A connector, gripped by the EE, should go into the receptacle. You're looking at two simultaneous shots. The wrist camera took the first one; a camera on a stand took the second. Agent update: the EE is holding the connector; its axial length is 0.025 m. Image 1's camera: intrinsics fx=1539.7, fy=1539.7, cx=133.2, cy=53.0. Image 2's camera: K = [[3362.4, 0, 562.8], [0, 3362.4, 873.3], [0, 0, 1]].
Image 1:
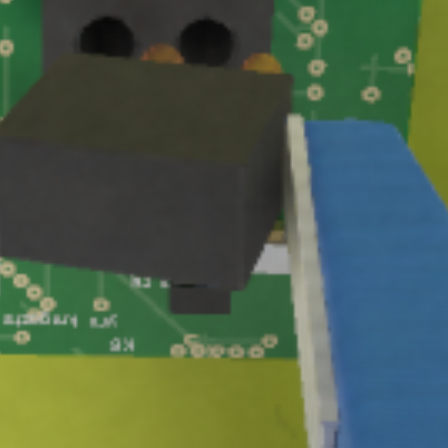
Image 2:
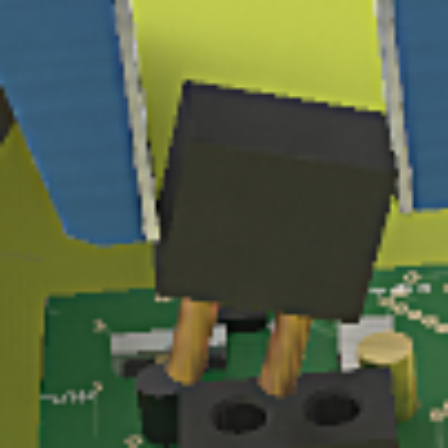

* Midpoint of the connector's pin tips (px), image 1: (212, 66)
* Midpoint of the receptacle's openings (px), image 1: (156, 46)
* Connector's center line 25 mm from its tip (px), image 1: (114, 212)
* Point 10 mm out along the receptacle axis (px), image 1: (158, 98)
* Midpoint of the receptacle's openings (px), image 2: (286, 410)
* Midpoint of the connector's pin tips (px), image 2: (231, 378)
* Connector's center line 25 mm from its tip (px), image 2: (291, 127)
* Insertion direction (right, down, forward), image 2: [0.04, 0.72, 0.69]
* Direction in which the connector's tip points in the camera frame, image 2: [-0.26, 0.71, 0.66]
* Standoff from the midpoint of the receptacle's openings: 3.7 mm
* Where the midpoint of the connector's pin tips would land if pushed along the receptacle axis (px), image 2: (235, 414)
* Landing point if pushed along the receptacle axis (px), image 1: (210, 48)
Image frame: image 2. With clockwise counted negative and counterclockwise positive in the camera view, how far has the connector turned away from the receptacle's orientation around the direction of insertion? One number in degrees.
+3°
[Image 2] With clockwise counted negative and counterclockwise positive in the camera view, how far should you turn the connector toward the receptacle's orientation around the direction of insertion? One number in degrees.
-3°
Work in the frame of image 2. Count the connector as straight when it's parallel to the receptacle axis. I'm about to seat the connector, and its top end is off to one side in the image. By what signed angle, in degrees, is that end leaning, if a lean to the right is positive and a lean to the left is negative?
17°
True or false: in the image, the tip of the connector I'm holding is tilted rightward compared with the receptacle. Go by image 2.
False
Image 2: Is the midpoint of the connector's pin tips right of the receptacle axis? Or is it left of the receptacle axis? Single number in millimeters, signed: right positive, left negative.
-4.3
